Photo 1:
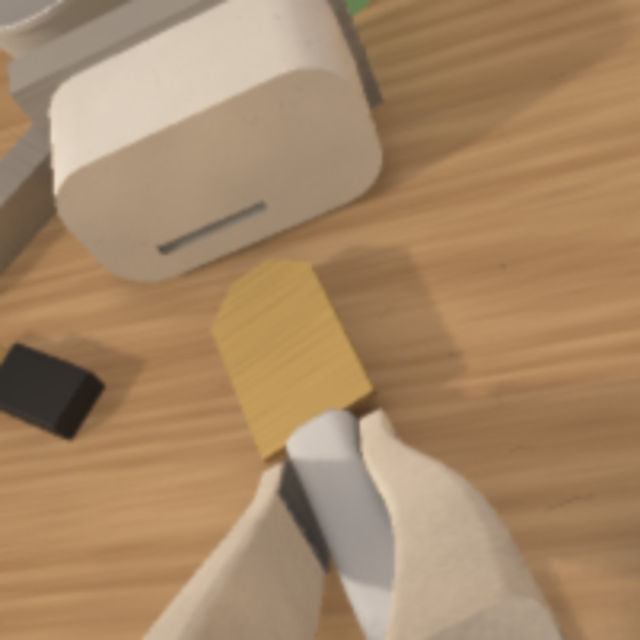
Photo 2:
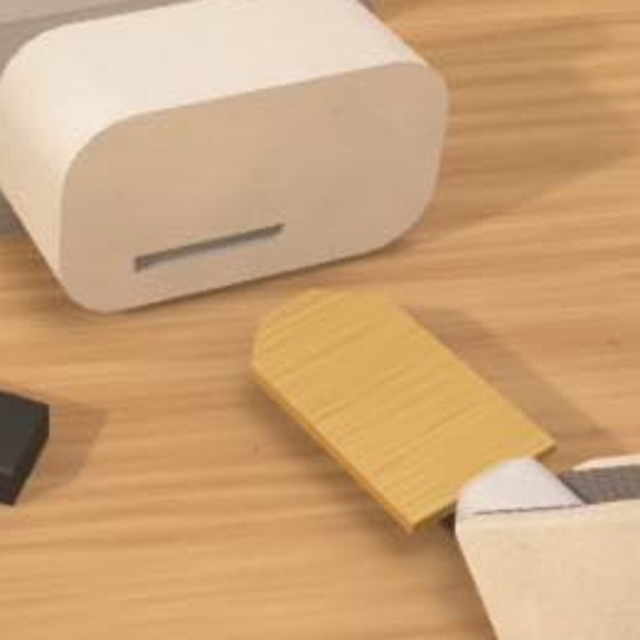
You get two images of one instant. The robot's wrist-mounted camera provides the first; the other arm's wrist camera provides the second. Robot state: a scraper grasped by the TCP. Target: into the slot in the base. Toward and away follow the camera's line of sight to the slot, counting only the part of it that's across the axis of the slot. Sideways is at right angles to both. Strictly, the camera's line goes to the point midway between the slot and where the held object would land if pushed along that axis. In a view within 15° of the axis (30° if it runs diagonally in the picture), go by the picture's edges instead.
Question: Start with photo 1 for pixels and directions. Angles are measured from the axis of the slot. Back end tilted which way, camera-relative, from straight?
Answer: Toward the camera.
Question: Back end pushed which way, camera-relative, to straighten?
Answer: Away from the camera.
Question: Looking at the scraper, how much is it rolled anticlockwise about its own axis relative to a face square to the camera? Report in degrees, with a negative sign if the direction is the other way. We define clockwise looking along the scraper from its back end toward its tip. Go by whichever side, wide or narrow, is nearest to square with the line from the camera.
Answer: 15
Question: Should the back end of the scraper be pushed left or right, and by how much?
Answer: Left, 10°
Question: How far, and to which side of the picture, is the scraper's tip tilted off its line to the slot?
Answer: 10° to the left
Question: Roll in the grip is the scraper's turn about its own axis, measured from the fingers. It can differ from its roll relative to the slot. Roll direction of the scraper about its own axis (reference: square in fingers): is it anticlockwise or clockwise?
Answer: anticlockwise
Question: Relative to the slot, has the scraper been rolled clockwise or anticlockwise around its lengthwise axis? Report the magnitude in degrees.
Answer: anticlockwise, 6°
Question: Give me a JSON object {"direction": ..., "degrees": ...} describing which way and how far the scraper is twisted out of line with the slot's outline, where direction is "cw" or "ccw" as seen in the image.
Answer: {"direction": "ccw", "degrees": 6}
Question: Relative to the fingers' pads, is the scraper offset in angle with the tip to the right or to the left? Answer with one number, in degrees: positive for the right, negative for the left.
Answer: 0
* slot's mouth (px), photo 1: (212, 229)
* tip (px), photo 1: (250, 272)
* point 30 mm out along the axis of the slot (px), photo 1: (230, 333)
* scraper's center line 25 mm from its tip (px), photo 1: (288, 356)
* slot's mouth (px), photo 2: (210, 248)
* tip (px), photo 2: (285, 304)
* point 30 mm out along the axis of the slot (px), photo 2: (301, 365)
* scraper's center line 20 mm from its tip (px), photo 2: (370, 382)
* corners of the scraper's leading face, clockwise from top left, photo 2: (261, 314), (310, 289), (310, 294), (261, 319)
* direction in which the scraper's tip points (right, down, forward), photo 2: [-0.47, -0.49, 0.73]
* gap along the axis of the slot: 14 mm
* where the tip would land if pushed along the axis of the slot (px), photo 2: (243, 250)
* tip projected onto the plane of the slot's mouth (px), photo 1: (241, 224)
